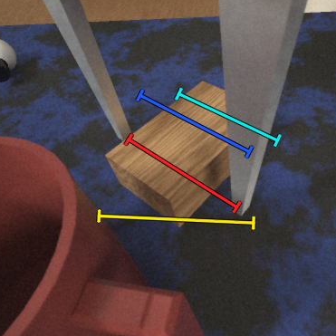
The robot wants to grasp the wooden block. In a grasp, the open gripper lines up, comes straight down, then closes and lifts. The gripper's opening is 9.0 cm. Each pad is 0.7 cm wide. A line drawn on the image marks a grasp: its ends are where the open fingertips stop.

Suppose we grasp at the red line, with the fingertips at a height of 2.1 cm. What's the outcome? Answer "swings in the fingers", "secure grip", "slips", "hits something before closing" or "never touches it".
secure grip
